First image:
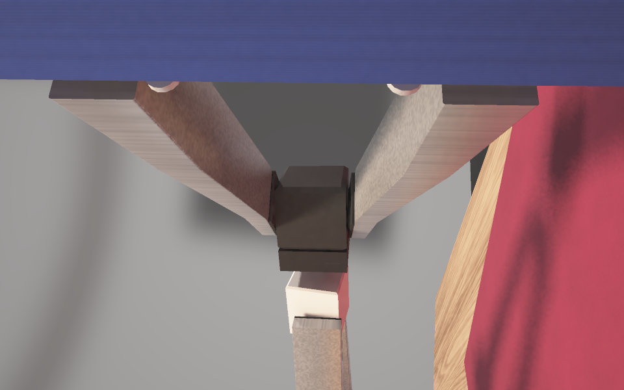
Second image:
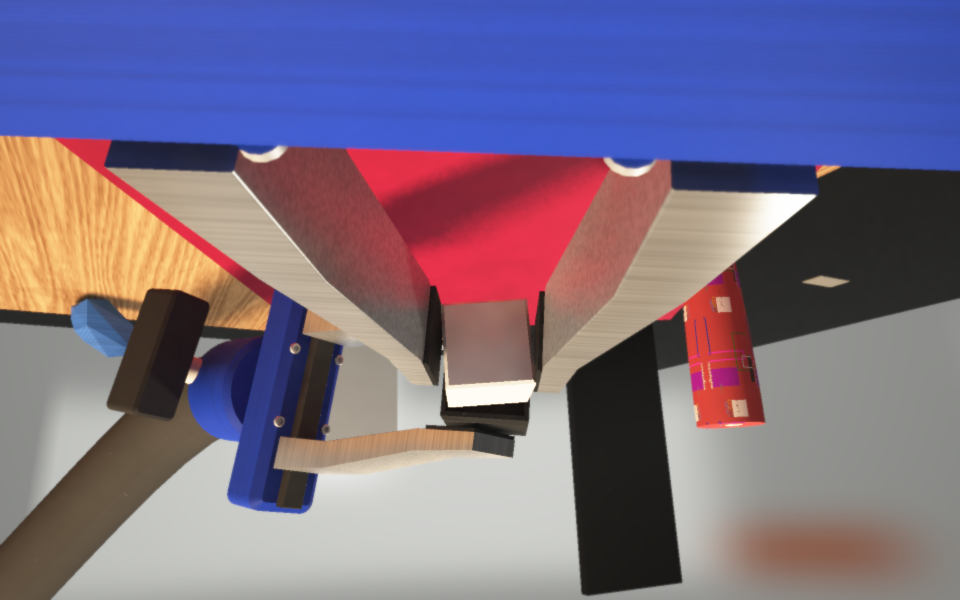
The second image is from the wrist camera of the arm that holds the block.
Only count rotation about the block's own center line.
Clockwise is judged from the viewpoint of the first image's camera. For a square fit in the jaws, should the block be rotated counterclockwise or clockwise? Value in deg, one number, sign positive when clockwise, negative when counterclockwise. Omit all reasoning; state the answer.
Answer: -8
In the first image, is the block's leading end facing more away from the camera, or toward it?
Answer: Toward
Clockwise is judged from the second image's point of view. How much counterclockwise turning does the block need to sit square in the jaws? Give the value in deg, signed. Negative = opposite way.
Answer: -8
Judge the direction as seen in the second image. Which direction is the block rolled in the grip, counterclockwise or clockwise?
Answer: Counterclockwise
